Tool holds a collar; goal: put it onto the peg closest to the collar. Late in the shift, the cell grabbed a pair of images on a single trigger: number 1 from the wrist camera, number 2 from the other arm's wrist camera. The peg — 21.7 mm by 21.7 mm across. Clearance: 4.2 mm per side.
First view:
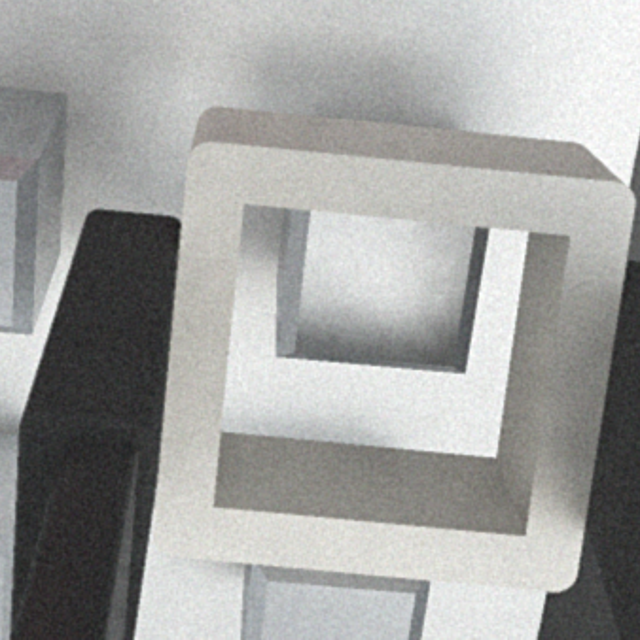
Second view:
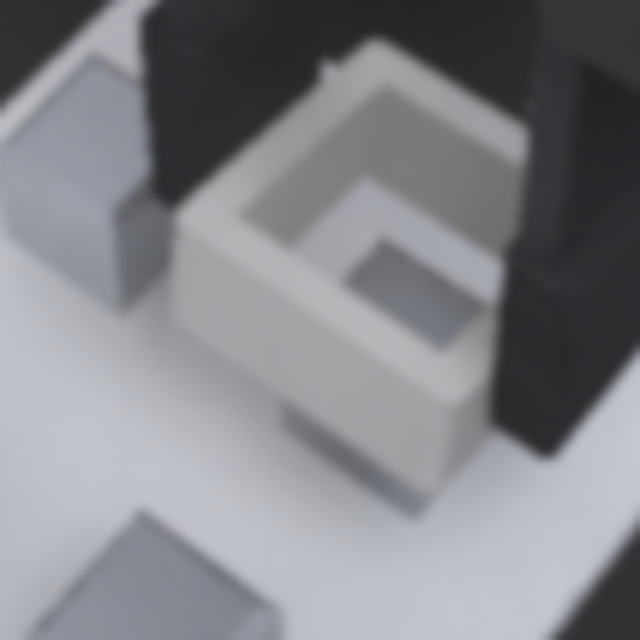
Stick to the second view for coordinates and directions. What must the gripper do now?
Tilt the collar's tail end 6° left and 8° towards the camera, pivoting on its leading end. Then guide it straight on.
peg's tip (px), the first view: [383, 289]
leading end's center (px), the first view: [373, 312]
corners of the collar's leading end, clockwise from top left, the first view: [198, 104], [594, 143], [539, 508], [164, 473]
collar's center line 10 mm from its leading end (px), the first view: [381, 344]
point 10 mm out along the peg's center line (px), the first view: [389, 334]
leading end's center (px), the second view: [392, 306]
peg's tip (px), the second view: [400, 330]
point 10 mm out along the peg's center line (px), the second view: [403, 288]
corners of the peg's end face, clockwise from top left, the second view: [385, 246], [500, 319], [417, 418], [301, 340]
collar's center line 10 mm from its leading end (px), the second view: [402, 254]
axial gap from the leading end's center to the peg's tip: 5 mm
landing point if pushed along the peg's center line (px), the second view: [391, 326]
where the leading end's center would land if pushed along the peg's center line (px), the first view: [371, 290]
